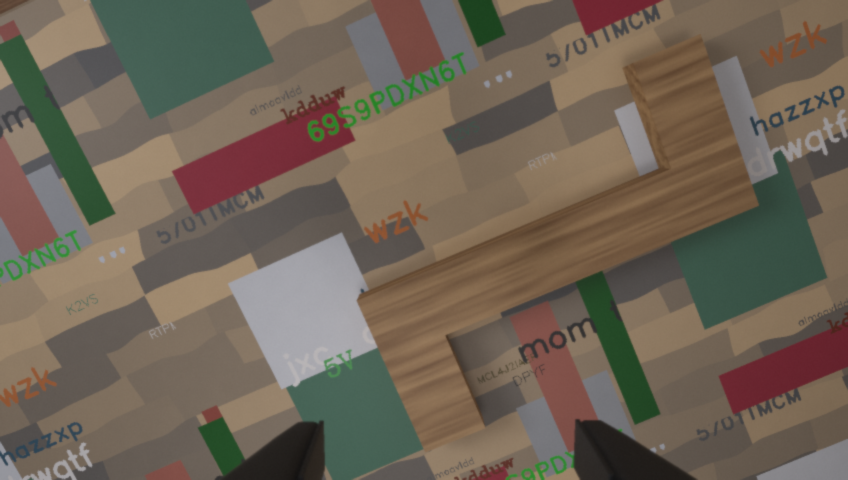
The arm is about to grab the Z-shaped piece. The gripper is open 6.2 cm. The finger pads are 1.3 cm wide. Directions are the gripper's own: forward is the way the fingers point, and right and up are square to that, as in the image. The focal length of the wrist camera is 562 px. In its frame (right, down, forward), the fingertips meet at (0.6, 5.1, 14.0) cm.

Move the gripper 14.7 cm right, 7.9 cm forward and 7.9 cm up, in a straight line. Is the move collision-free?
Yes

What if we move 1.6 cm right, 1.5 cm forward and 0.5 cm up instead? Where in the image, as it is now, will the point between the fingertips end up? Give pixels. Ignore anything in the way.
(503, 398)

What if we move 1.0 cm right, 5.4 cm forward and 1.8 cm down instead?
(469, 413)

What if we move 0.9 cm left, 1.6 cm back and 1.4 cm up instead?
(412, 419)

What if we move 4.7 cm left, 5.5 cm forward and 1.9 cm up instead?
(302, 311)

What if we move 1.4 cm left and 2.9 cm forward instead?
(398, 395)

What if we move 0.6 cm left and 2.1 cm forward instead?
(422, 407)
